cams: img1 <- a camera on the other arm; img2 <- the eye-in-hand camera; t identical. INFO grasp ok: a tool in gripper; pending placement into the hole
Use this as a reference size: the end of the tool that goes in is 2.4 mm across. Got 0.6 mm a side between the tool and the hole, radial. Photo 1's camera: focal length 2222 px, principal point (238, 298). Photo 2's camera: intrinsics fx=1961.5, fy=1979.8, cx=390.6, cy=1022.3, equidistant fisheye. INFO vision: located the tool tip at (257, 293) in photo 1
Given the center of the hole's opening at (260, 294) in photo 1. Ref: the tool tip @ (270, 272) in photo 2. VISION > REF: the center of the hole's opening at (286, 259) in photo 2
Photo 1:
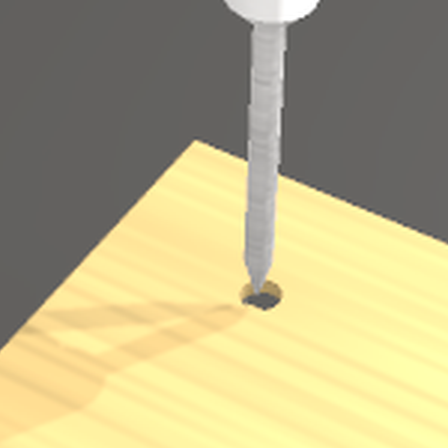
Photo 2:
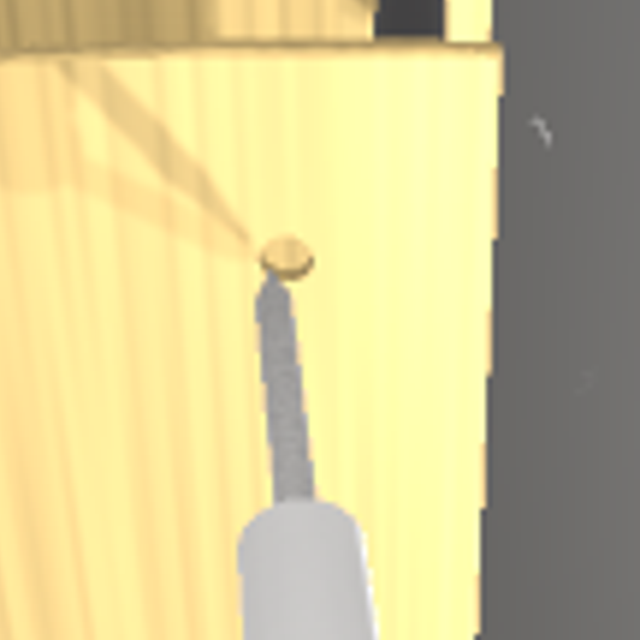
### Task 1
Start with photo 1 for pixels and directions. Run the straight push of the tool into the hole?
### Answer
No. Tilt the tool's rear end 3 deg to the left and 6 deg nearer to the camera, pivoting on its tip. Shift the tool 1 mm further from the camera. Then push it straight in.
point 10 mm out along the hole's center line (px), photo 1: (258, 208)
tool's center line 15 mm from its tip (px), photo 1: (263, 145)
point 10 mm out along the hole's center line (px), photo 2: (276, 344)
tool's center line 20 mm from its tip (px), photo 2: (290, 454)
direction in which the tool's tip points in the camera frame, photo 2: [-0.10, -0.79, 0.60]
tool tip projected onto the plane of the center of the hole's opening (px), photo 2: (271, 262)
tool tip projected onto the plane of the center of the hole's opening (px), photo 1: (257, 303)
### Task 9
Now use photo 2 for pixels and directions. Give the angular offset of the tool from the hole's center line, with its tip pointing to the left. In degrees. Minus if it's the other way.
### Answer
7
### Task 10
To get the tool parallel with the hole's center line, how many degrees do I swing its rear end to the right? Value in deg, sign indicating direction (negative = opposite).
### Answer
-7
